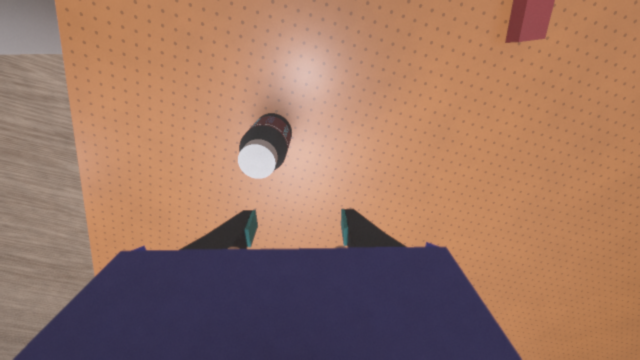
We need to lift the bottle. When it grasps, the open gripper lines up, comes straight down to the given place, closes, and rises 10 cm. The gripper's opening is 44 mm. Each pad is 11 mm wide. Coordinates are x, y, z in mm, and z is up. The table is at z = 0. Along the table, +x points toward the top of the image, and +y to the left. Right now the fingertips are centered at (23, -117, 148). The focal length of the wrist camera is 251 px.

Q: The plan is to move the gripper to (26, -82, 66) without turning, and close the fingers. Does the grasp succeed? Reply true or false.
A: true

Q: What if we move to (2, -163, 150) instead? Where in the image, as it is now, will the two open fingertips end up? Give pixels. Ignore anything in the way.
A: (343, 249) and (421, 248)

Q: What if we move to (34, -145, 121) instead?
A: (310, 175) and (383, 174)

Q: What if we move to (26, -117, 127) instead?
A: (264, 193) and (337, 192)

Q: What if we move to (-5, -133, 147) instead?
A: (289, 255) and (365, 254)

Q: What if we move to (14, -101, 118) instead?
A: (243, 202) and (311, 202)

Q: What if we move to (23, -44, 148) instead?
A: (116, 218) and (200, 217)

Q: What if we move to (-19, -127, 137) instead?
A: (283, 261) and (352, 260)

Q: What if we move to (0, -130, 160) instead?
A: (282, 267) and (366, 266)
